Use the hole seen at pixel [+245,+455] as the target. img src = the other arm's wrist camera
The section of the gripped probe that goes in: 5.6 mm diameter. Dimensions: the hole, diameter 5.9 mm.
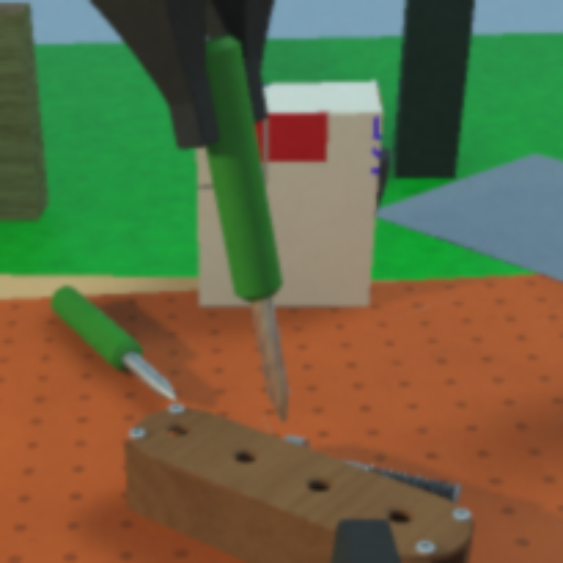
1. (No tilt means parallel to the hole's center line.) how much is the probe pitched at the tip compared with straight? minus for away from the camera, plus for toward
+7°
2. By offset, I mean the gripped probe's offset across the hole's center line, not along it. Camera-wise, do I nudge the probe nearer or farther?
farther
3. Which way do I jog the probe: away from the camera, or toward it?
away
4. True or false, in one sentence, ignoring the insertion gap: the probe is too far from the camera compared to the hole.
False, it is not too far from the camera.
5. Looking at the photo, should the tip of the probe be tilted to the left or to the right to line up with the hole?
To the left.
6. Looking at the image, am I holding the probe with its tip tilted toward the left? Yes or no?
No
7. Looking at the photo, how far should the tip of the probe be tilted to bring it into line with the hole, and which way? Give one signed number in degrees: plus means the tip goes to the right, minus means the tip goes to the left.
-11°
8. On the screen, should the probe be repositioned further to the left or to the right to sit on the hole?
It should be repositioned further to the left.
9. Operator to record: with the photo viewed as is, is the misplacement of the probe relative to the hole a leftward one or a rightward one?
Rightward
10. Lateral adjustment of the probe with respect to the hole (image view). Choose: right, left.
Left
